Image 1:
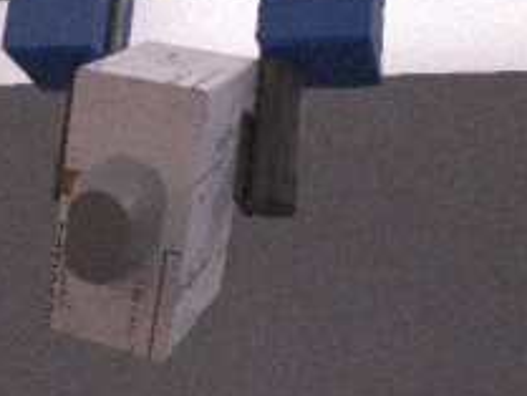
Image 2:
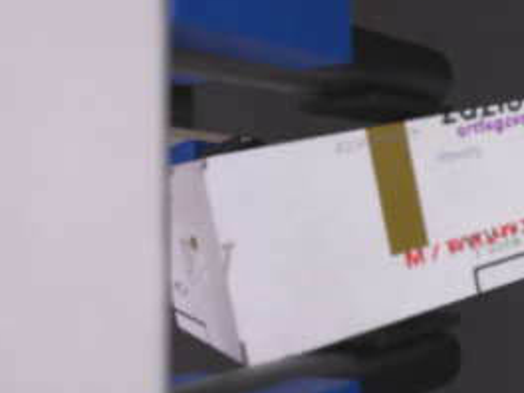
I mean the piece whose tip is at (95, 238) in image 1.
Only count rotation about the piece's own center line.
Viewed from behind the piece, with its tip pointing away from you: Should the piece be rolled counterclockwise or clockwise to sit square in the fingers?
clockwise

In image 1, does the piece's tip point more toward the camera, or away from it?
toward
